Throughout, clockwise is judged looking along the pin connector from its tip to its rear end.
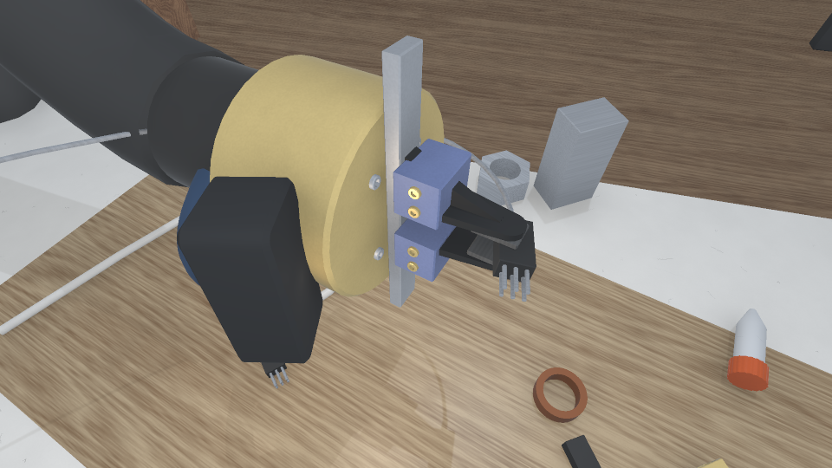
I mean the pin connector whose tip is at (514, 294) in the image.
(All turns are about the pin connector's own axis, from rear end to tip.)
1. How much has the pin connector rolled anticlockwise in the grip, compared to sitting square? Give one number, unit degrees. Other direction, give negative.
-7
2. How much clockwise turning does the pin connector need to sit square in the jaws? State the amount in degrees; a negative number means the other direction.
-7
